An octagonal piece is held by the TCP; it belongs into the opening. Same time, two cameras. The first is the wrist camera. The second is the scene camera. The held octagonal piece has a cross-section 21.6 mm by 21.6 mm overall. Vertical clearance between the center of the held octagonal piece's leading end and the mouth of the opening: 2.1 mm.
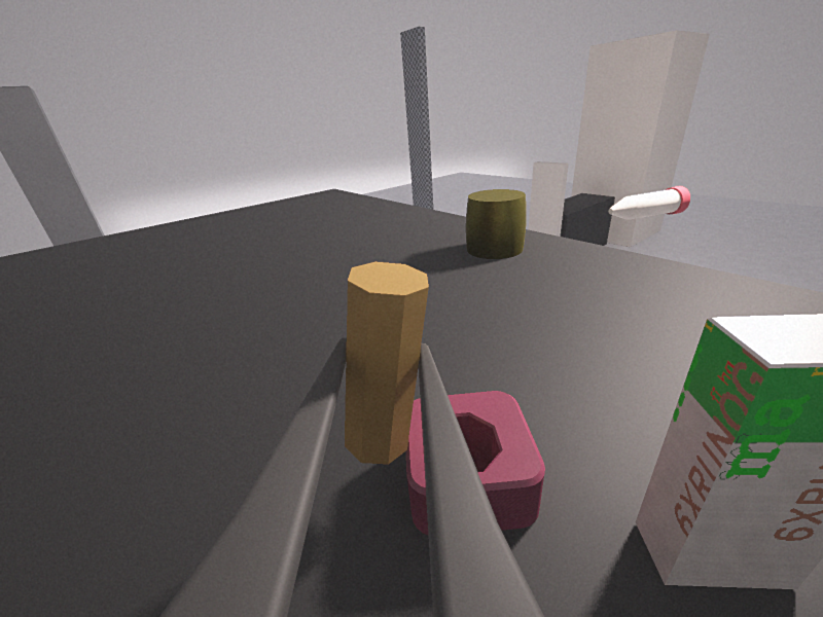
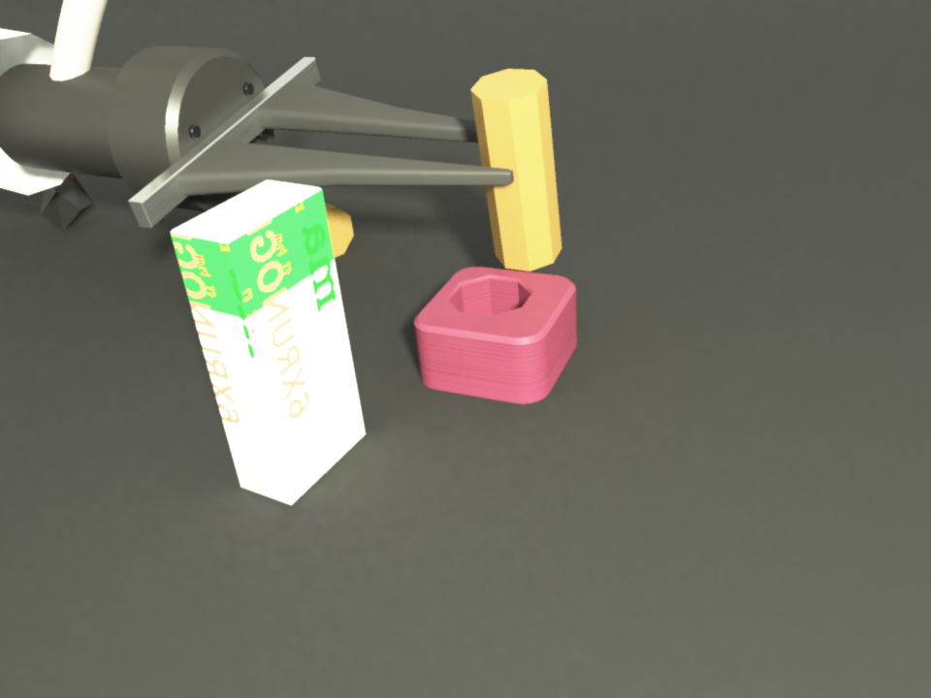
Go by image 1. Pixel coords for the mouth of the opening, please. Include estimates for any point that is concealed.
(461, 441)
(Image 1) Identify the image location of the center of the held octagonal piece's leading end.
(376, 438)
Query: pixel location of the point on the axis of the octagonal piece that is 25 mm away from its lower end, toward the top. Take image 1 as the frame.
(381, 382)
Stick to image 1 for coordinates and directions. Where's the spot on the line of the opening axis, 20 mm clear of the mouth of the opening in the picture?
(460, 397)
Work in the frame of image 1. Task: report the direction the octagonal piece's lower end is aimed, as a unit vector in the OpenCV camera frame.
[-0.10, 0.88, 0.46]
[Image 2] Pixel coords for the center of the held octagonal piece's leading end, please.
(528, 251)
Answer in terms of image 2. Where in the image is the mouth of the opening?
(489, 294)
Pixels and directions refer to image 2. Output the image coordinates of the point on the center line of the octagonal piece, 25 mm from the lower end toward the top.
(521, 190)
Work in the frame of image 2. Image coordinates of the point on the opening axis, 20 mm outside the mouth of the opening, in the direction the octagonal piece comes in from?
(485, 238)
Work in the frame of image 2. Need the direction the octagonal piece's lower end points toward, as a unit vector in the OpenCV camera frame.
[0.14, 0.75, 0.65]
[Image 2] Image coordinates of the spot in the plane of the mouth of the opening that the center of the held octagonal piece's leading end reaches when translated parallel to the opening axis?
(528, 257)
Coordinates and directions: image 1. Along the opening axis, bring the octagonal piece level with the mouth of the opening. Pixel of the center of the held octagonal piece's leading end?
(377, 442)
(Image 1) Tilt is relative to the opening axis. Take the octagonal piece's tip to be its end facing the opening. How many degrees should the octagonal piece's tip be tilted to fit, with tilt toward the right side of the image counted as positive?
10°
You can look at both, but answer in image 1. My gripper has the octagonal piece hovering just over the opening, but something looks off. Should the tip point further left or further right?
Further right.
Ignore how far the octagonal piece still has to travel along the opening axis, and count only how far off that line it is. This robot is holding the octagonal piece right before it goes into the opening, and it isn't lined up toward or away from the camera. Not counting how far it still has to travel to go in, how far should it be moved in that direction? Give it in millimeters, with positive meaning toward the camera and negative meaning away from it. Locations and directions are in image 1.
+3.3 mm
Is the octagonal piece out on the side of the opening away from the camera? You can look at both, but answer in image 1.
Yes
